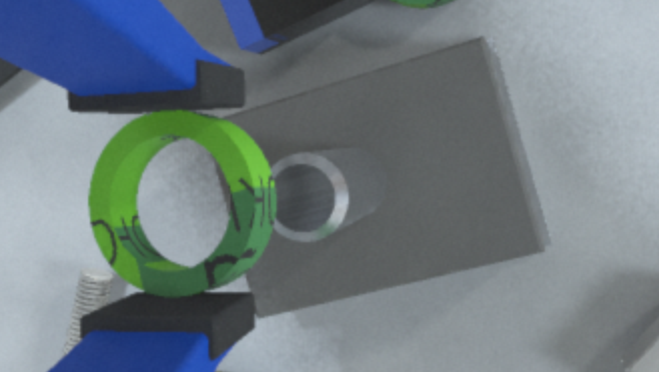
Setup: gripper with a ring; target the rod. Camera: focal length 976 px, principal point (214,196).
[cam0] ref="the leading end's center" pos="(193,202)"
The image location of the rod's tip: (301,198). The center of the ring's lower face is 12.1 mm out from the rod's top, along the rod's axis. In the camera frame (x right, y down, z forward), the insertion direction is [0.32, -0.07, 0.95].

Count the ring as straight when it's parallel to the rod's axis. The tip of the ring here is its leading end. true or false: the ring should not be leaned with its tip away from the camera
false
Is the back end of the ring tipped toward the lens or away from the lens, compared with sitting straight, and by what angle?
Away from the lens, 6°
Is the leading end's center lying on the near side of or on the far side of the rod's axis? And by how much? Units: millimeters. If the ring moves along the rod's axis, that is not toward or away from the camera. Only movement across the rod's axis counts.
16.8 mm to the far side
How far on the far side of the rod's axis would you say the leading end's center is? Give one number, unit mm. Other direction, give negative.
16.8
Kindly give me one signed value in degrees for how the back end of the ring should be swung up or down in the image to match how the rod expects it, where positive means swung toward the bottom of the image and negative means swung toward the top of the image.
+5°
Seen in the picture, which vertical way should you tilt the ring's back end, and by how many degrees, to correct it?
Down, 5°
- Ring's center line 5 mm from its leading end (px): (181,202)
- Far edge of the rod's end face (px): (269,206)
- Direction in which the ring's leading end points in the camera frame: [0.42, -0.01, 0.91]
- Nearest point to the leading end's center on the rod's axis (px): (285,203)
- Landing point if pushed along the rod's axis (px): (214,197)
